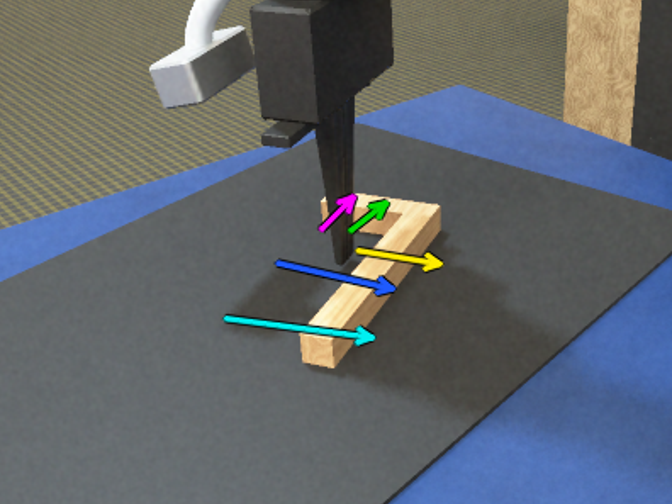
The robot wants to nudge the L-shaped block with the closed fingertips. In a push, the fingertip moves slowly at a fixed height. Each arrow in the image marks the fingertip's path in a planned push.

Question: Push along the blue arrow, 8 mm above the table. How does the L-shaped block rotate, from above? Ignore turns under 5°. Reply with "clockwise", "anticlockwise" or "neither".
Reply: anticlockwise

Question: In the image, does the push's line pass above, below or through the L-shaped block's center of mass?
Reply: Below it

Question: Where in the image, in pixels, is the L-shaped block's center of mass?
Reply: (375, 257)

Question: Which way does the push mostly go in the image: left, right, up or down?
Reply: right

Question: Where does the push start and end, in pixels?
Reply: From (278, 263) to (392, 288)
